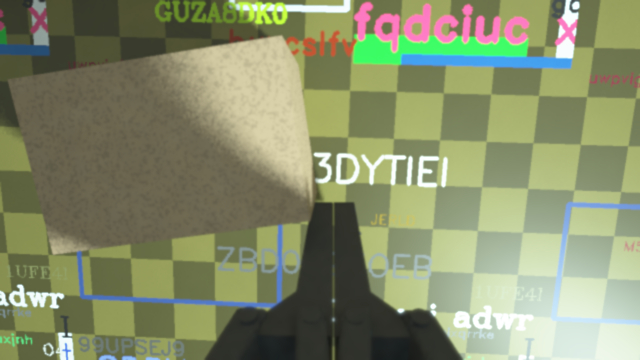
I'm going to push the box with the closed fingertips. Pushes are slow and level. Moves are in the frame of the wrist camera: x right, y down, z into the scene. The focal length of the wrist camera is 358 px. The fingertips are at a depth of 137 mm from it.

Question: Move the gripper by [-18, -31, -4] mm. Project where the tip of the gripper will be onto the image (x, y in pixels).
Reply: [284, 134]

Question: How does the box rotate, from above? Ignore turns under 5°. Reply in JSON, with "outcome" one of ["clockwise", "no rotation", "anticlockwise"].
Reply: {"outcome": "anticlockwise"}

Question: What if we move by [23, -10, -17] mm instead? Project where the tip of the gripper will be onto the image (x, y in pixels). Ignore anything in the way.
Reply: [403, 192]
